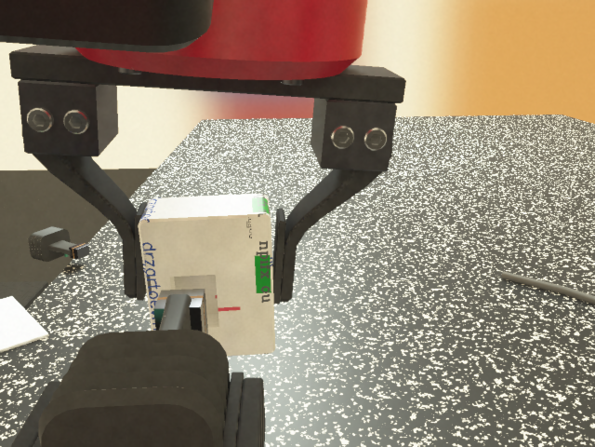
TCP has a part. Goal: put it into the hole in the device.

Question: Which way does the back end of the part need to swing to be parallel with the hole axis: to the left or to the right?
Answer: Right
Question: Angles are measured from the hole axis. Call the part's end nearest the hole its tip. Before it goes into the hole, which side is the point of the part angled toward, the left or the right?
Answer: It's angled toward the right.
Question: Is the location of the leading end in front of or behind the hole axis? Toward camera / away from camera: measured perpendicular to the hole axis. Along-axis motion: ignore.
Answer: In front
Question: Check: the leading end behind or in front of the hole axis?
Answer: In front
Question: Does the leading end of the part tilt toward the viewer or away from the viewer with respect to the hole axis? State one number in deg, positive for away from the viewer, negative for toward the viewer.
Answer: 4
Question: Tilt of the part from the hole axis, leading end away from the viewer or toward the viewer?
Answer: Away
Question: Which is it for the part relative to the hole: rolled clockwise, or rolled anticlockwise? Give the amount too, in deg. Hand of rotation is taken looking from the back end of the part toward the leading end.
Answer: 0 deg
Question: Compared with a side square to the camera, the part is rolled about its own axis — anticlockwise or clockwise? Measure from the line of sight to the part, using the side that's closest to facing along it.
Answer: Anticlockwise
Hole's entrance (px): (195, 302)
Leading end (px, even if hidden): (185, 315)
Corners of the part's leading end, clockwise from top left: (162, 290), (204, 288), (208, 340), (168, 342)
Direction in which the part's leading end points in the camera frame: [-0.04, -0.30, 0.95]
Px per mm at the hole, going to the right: 3.8
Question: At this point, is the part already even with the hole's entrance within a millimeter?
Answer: No
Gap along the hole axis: 18 mm
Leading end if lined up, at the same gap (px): (189, 342)
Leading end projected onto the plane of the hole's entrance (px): (192, 278)
